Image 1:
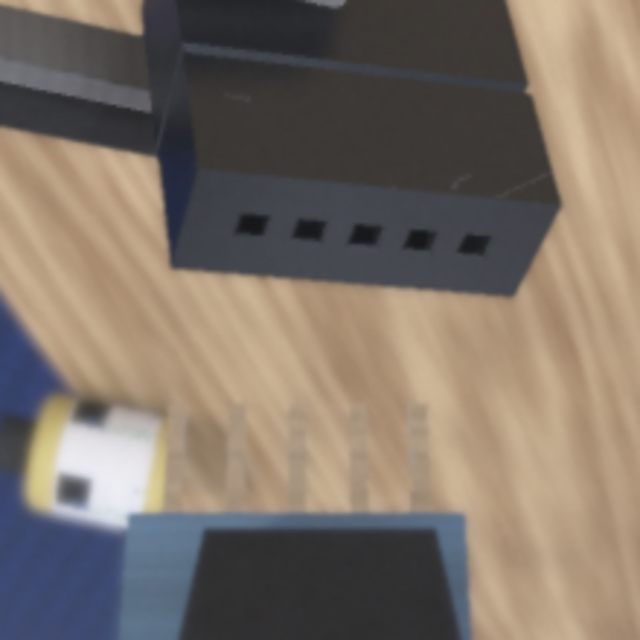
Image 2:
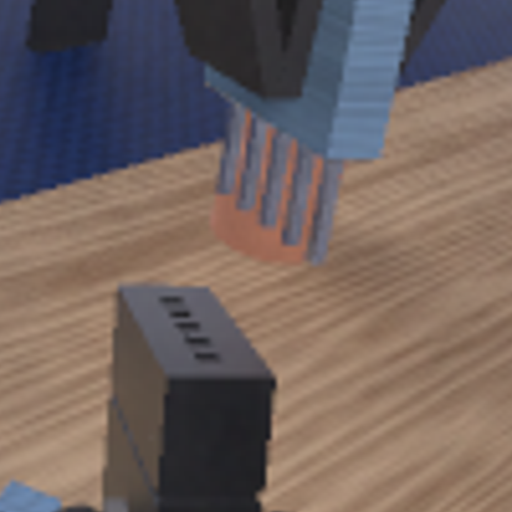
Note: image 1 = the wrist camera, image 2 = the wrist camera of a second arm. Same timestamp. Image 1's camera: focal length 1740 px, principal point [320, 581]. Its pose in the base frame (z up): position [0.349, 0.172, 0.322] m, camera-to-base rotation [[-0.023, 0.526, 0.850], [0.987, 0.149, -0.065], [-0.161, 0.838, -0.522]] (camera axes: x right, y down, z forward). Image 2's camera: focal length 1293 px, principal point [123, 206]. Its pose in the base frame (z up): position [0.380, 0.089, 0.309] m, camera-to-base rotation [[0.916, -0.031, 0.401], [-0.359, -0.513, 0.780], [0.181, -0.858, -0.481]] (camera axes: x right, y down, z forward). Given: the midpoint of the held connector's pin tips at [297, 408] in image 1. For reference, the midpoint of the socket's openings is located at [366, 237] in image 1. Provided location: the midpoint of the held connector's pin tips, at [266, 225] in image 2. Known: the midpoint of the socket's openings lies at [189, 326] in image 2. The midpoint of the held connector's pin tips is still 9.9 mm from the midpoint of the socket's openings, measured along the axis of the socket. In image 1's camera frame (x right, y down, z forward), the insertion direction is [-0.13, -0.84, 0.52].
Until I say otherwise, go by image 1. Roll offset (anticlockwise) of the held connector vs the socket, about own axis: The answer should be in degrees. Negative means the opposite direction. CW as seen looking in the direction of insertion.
15

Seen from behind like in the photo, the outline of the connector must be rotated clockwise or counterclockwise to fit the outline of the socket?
clockwise

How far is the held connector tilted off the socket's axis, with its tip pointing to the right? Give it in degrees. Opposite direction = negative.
7

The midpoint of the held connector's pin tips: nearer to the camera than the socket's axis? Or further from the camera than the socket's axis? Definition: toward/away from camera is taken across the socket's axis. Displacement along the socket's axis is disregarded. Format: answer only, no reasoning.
further
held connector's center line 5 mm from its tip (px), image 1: [297, 479]
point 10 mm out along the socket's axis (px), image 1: [391, 367]
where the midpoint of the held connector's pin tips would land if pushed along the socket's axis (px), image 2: [254, 345]
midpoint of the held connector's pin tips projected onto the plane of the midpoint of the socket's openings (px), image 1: [277, 280]
